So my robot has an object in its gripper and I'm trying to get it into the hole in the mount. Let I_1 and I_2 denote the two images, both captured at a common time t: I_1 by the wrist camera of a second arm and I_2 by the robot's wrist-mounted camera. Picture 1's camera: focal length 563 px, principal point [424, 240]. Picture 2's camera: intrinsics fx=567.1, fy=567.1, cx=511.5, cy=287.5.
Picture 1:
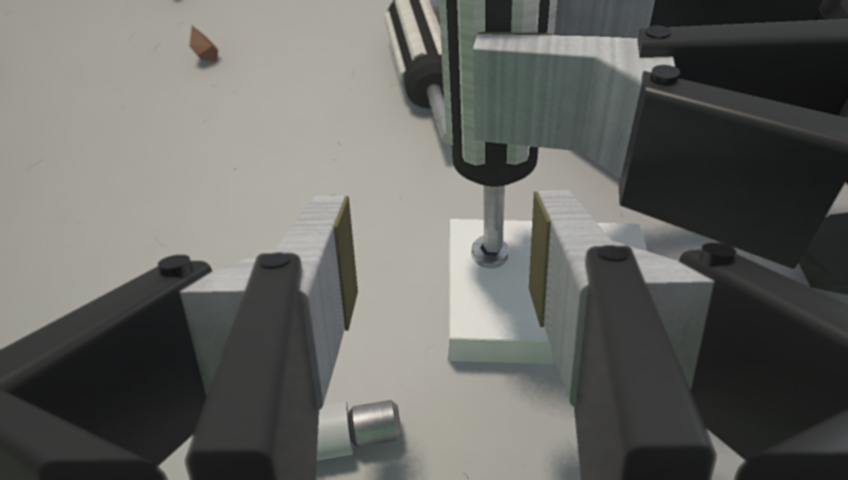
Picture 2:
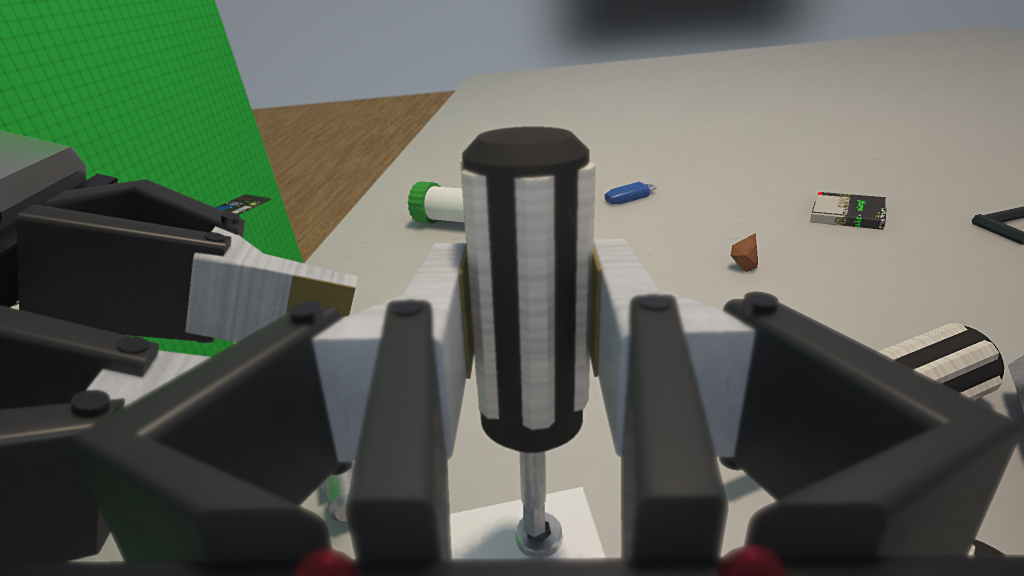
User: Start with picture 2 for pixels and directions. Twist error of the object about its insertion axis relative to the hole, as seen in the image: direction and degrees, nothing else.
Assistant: clockwise 9.6°
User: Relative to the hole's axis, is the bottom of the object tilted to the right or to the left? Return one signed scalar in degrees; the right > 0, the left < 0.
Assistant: -4.8
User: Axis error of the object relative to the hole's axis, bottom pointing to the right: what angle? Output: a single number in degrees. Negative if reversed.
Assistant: -4.8
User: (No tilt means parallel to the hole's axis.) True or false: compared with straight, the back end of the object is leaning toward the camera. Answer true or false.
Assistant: false
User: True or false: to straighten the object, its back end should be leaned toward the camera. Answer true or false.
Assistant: true
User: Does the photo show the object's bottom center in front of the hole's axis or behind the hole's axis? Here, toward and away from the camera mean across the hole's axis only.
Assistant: in front
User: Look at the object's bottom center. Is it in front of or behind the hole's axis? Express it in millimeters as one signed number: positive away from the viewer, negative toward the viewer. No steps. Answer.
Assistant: -0.7
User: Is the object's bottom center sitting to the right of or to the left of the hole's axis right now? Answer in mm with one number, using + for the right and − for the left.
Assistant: -1.0
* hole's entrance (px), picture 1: [490, 248]
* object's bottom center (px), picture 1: [493, 246]
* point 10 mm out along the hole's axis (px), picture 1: [493, 228]
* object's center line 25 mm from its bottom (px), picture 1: [494, 186]
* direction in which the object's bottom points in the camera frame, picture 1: [0.08, 0.70, 0.71]
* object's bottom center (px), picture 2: [534, 527]
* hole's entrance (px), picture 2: [538, 530]
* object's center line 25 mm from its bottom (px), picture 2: [532, 451]
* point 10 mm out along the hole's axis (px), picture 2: [534, 504]
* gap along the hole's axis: 2.1 mm
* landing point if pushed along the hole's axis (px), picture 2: [535, 533]
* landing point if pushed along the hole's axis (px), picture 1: [492, 250]
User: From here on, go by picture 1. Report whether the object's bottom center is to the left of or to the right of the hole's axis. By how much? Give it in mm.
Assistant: right, 0.8 mm
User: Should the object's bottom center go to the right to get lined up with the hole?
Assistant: no
